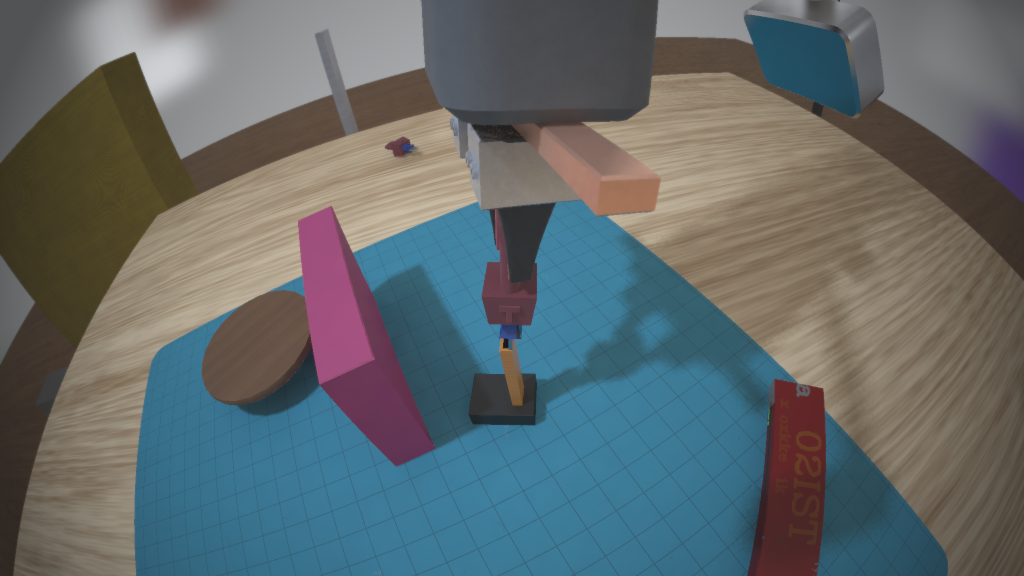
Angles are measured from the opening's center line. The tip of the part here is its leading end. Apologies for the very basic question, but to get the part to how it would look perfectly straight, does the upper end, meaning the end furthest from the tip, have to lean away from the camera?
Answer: No
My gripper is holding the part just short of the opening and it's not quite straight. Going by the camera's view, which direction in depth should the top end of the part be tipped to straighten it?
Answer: Toward the camera
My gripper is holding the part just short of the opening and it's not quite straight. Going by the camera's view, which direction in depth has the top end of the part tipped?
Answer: Away from the camera
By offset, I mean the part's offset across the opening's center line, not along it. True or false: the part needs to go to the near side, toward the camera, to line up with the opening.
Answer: False
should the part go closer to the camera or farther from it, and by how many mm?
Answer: farther from the camera, 3 mm
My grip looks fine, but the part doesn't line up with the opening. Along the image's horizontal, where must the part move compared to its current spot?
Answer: To the left of it.
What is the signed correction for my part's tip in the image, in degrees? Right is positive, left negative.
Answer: 8°
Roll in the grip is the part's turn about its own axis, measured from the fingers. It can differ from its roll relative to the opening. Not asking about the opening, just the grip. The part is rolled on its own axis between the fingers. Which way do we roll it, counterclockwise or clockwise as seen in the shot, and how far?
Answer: Counterclockwise, 17°
